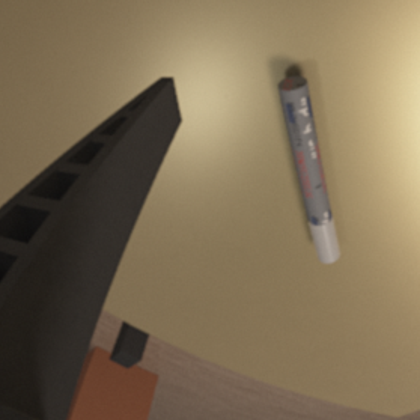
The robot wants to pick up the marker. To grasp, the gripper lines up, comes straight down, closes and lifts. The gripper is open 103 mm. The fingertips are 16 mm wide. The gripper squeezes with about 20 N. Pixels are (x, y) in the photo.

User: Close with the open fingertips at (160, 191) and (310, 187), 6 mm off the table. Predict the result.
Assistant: A finger hits the marker on the way in.
